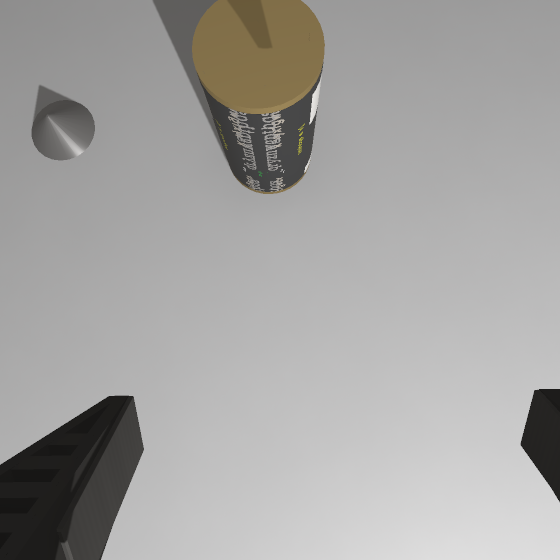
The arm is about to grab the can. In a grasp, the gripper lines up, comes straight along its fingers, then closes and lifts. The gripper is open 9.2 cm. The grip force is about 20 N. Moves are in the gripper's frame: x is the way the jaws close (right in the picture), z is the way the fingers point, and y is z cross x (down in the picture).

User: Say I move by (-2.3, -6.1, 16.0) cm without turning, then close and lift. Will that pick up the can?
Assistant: No.

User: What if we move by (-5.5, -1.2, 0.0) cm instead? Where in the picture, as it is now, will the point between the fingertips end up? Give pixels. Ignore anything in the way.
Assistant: (90, 380)

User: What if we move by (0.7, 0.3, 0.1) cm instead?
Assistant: (358, 427)
